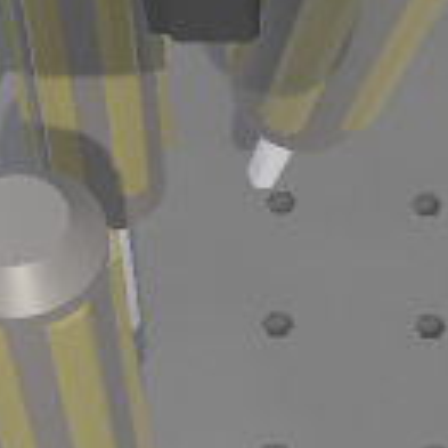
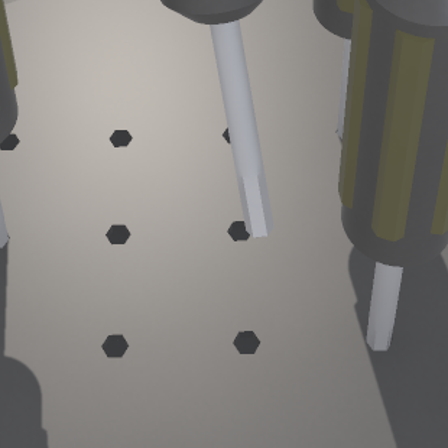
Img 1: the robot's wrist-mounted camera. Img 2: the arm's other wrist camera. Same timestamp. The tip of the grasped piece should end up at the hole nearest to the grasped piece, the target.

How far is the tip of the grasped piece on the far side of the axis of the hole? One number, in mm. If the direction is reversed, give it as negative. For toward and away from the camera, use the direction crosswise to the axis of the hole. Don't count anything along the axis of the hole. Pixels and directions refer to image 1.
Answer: 1.3
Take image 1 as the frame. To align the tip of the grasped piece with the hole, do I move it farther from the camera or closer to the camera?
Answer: closer
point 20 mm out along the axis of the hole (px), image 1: [277, 242]
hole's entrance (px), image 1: [277, 324]
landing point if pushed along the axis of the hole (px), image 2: [258, 350]
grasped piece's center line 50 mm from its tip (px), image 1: [322, 36]
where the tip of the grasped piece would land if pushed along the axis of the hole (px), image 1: [265, 315]
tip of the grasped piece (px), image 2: [260, 230]
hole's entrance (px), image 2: [246, 342]
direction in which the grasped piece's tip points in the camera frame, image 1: [-0.17, 0.27, 0.95]
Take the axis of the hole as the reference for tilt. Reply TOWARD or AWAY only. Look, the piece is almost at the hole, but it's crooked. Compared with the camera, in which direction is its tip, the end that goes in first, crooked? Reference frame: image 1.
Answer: AWAY
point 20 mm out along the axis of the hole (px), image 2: [246, 272]
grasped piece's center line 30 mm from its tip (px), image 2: [227, 38]
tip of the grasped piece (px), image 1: [262, 174]
